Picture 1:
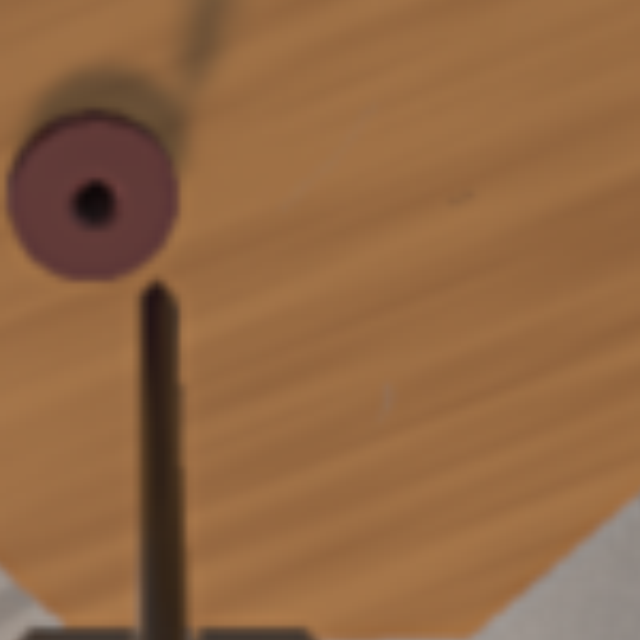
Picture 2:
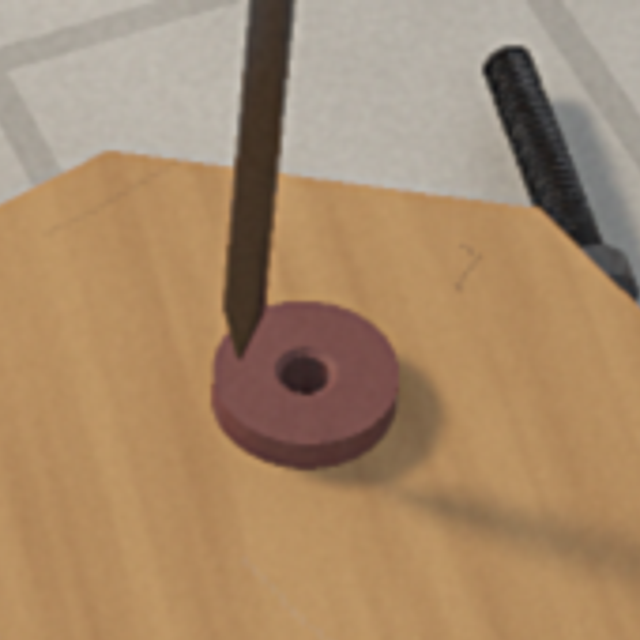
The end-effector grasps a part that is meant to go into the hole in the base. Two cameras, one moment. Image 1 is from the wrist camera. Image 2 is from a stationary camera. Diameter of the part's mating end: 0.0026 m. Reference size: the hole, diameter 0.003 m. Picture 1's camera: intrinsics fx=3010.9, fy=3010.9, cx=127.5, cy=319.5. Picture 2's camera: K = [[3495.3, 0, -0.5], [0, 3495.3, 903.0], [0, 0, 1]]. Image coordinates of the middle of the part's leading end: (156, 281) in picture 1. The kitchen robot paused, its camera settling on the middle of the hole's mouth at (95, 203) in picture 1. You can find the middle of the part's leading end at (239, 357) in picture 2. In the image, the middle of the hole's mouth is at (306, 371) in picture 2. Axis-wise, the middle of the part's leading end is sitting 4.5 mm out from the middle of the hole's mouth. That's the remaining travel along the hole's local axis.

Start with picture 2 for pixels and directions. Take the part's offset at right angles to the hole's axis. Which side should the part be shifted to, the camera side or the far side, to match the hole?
The far side, 3 mm.

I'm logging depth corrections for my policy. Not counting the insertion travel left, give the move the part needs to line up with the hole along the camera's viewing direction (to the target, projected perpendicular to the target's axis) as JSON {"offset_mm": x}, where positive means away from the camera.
{"offset_mm": 3}

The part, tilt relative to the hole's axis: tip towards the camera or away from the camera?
Towards
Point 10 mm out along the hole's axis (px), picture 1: (116, 262)
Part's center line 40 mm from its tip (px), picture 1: (163, 570)
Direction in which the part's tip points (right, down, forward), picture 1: [0.00, -0.39, 0.92]
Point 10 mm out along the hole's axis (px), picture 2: (316, 256)
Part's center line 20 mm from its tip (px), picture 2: (265, 76)
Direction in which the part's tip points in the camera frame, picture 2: [-0.02, 0.64, 0.77]
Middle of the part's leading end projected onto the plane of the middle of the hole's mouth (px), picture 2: (236, 407)
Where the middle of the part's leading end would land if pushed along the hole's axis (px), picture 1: (146, 255)
